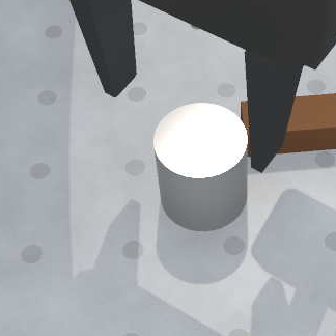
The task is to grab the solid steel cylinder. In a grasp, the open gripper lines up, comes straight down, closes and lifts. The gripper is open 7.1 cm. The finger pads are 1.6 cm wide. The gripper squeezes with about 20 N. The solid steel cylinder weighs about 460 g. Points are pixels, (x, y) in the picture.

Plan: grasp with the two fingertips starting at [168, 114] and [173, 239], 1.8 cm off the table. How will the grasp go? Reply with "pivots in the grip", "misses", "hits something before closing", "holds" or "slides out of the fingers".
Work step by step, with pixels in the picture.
Way in: clear.
The fingers overlap it by 2.6 cm from their tips.
Width at the pads: 3.9 cm
Once gripped, the pads press on it about 15° from head-on.
Weight: about 460 g
Center of mass: [202, 167], 1.5 cm horizontally from the middle of where it's gripped
The pads can hold that.
Answer: holds
